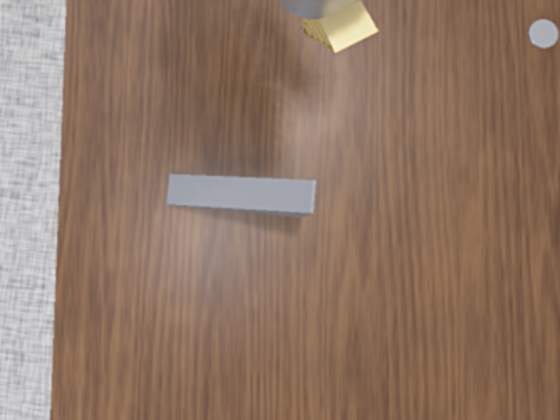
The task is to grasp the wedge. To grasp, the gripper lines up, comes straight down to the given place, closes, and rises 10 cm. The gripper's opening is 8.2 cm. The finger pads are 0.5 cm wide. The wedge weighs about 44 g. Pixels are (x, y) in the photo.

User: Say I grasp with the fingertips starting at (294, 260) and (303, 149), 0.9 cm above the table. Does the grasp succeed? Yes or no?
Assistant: Yes
